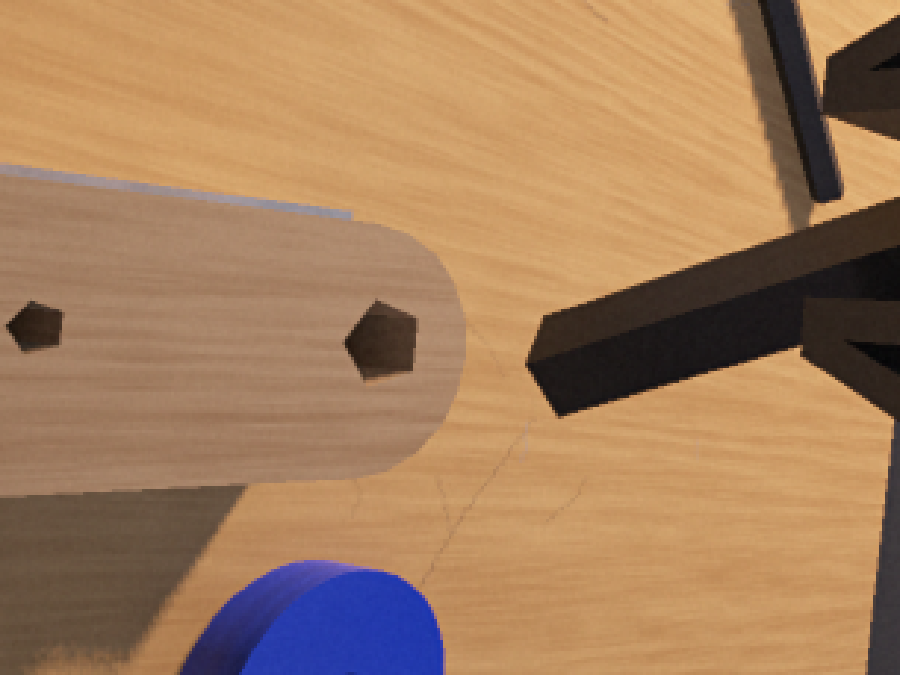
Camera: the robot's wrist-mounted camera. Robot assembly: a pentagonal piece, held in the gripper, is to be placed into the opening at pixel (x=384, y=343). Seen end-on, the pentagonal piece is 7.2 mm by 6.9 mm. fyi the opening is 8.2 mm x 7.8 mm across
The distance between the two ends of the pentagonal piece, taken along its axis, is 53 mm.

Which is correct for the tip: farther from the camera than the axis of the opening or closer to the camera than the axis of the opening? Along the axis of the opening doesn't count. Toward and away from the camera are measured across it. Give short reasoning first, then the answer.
Tip at [561, 367], opening at [384, 343]
Gap along the axis ≈ 37.5 mm
Pushed straight in, it lands at [254, 336]
Its miss has a component of 129.0 px closer to the camera
Scale that way ≈ 10.12 px/mm
Offset = 129.0 / 10.12 = 12.7 mm
Answer: closer

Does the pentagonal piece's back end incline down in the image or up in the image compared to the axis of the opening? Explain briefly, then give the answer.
Tip at [561, 367]
20 mm back along its center line: [808, 290]
If it were straight, that would be at [790, 390]
The difference has a component of 103.6 px up in the image
At about 16.12 px/mm, that's 103.6 / 16.12 = 6.4 mm
Its back end leans asin(6.4 / 20) = 19° that way, so its tip points down in the image
Answer: up

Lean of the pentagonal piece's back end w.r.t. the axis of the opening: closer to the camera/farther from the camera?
farther
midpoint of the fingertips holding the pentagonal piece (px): [881, 221]
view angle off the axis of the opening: 36°
